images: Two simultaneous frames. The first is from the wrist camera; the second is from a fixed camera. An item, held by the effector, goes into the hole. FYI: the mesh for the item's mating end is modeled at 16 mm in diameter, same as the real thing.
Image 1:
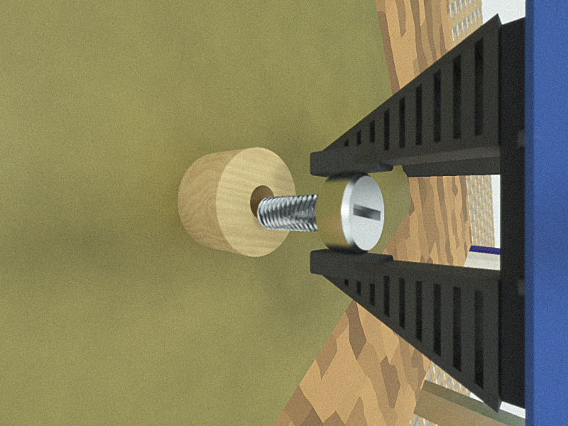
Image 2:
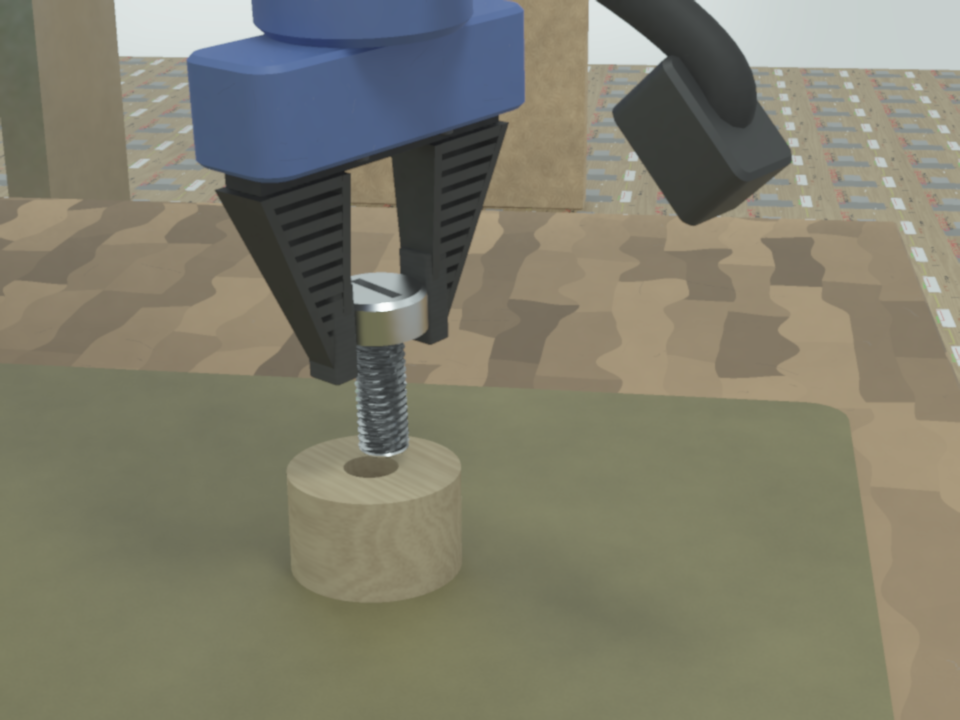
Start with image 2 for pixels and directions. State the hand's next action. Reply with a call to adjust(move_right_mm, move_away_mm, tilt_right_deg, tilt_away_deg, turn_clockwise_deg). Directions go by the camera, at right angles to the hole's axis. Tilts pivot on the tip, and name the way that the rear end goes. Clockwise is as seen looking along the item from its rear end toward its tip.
adjust(-4.2, -2.9, 1, 3, 0)
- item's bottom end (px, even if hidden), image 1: (268, 213)
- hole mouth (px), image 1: (262, 202)
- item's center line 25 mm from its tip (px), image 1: (308, 213)
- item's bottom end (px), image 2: (384, 447)
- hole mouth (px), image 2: (371, 466)
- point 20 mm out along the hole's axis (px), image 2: (369, 406)
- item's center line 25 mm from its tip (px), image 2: (380, 373)
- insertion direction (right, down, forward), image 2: [0.01, 0.94, 0.34]
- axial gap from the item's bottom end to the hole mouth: 5.0 mm
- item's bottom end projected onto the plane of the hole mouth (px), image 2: (384, 462)
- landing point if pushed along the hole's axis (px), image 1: (261, 212)

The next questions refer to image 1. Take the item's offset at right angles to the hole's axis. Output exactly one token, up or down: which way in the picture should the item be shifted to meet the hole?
up

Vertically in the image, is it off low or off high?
Low
